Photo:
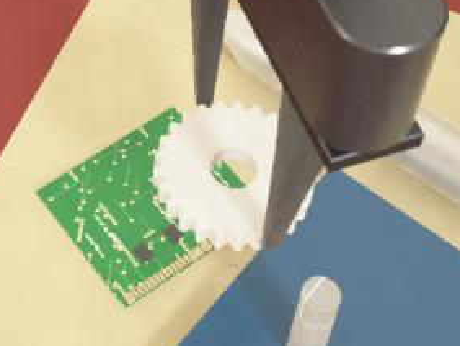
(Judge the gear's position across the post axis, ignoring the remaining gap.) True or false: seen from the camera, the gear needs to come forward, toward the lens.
True
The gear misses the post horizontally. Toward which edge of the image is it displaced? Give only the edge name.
left
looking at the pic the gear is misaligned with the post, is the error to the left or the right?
to the left
